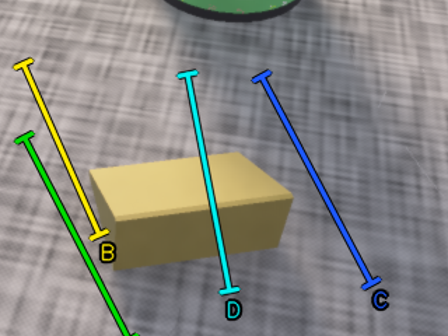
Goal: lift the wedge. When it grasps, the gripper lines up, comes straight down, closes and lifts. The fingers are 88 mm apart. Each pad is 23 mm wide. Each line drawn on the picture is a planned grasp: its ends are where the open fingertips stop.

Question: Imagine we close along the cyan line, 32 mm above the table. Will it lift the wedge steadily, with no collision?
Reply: No
